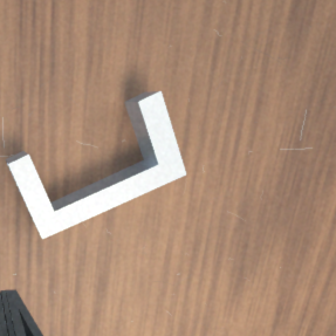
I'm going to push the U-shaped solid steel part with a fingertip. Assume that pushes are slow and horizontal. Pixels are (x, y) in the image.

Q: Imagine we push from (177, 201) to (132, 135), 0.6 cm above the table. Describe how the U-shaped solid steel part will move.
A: It slides, and turns counterclockwise by about 30° (seen from above).
